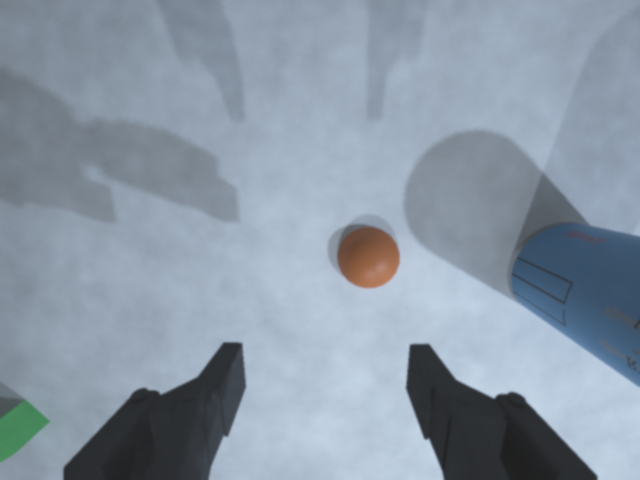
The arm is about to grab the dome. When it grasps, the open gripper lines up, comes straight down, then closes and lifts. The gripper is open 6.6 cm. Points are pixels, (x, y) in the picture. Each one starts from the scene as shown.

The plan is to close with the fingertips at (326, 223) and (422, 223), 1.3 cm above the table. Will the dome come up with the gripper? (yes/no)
no

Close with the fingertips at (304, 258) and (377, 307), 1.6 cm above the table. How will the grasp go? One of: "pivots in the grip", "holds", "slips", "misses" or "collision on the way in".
slips
